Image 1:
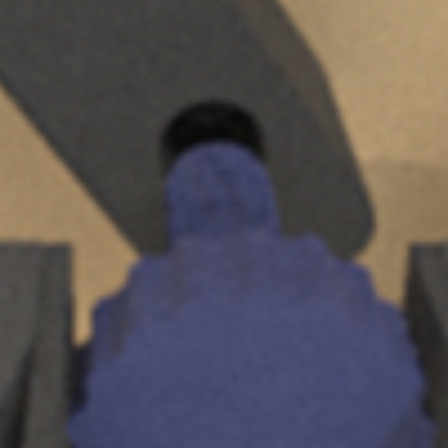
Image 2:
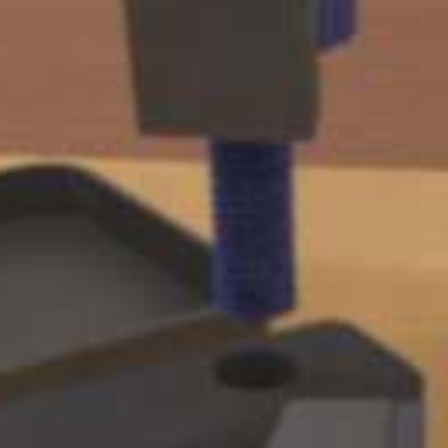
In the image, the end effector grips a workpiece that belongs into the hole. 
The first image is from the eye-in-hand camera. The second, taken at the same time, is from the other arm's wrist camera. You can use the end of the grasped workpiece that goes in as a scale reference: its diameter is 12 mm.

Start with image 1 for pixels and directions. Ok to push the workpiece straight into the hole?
Yes. It's lined up and straight, so push it straight in.
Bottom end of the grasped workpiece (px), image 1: (217, 194)
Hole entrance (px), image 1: (212, 153)
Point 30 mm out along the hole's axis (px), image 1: (227, 274)
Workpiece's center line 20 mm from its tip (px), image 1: (228, 279)
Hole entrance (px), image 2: (256, 370)
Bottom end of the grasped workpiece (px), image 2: (256, 305)
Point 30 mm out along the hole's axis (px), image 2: (247, 170)
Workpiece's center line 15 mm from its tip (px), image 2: (252, 204)
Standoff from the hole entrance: 10.2 mm
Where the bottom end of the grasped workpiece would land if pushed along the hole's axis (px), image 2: (259, 370)
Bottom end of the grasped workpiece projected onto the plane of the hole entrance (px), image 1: (212, 157)

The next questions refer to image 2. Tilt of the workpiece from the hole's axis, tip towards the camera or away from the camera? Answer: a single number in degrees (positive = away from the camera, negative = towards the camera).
0.0
